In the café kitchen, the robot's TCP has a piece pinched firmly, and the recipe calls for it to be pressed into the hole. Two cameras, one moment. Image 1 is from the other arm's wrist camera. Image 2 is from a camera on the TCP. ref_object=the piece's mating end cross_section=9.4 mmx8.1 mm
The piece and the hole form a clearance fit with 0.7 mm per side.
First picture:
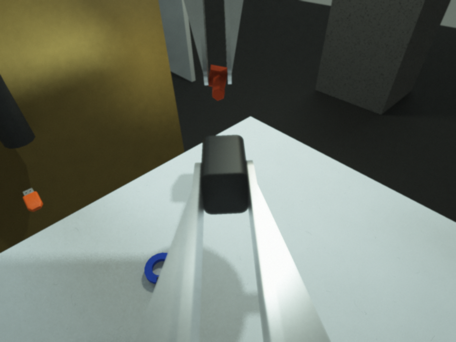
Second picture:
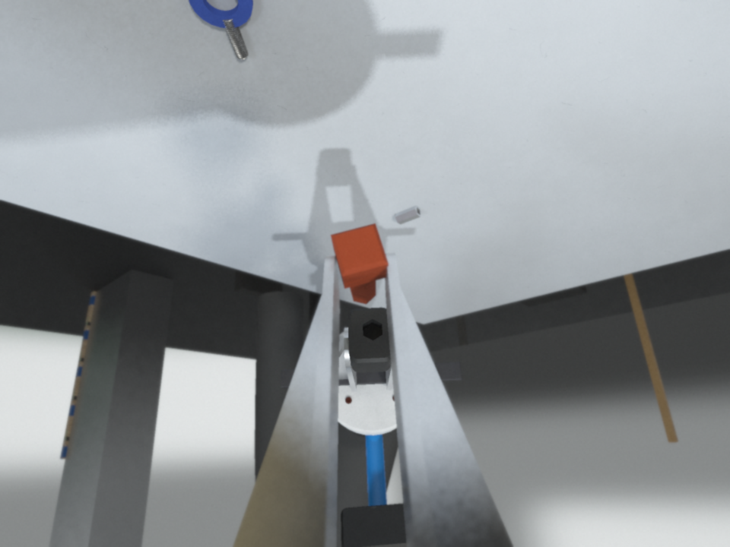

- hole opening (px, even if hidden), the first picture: (226, 157)
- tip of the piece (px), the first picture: (218, 95)
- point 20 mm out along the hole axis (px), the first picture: (225, 135)
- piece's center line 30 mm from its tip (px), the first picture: (217, 77)
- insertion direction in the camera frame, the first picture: [0.03, 0.67, -0.74]
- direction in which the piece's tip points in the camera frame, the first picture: [0.04, 0.66, -0.75]
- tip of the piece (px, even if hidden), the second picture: (363, 292)
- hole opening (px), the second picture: (372, 329)
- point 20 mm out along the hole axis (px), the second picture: (372, 318)
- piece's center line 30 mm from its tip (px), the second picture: (359, 258)
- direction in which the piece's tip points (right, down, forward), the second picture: [0.03, 0.37, 0.93]
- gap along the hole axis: 65 mm
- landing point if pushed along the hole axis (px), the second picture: (365, 336)
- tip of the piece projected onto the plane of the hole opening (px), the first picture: (219, 152)
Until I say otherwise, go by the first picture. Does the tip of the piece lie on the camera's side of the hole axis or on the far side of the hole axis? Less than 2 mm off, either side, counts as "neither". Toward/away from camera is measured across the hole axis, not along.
camera's side
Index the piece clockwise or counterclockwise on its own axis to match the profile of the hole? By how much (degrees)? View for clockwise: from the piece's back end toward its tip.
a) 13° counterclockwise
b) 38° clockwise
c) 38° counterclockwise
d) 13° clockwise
d
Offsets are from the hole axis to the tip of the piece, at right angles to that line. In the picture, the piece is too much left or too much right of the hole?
Too much left
